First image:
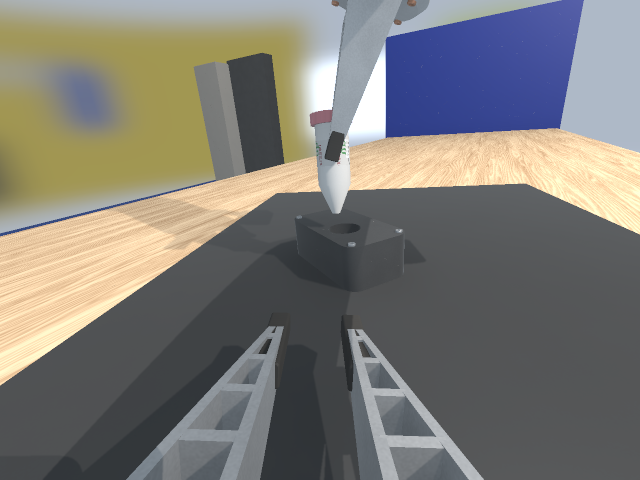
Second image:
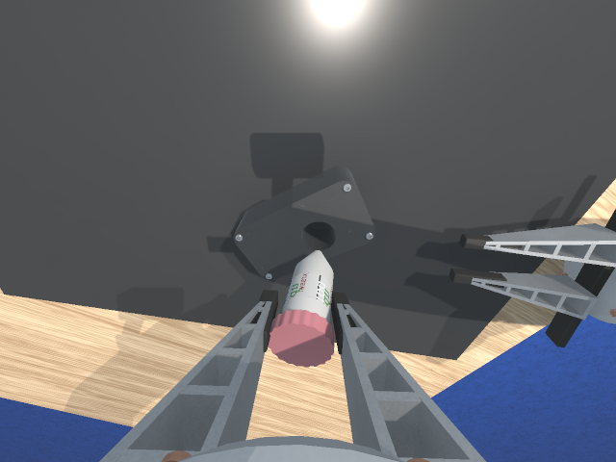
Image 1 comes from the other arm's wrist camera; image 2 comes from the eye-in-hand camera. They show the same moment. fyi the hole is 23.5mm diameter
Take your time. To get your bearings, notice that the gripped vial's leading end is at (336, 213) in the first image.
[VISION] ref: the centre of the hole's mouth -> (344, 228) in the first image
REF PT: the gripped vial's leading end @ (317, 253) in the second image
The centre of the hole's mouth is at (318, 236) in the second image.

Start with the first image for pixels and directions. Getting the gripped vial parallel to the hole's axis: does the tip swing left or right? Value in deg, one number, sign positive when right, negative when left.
0
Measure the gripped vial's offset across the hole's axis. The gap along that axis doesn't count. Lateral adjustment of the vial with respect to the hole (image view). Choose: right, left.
Right
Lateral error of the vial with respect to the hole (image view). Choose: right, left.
Left
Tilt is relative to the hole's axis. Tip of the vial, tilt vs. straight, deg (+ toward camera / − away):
7°
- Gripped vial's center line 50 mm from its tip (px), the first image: (332, 140)
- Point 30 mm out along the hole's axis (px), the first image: (342, 187)
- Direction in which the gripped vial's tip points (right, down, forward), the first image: [0.07, 0.97, 0.23]
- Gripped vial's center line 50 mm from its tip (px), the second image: (306, 314)
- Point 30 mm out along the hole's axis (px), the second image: (319, 264)
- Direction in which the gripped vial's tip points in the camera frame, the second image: [0.14, -0.50, 0.86]
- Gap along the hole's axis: 11.9 mm
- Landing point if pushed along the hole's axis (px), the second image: (317, 243)
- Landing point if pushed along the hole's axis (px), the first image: (337, 228)
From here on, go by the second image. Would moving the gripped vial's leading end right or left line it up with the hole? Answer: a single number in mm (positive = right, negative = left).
+1.0
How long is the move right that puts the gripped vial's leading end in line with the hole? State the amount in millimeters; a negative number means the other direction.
+1.0
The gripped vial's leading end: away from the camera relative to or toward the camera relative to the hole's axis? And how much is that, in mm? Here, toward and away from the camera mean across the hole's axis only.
Away, 5.4 mm
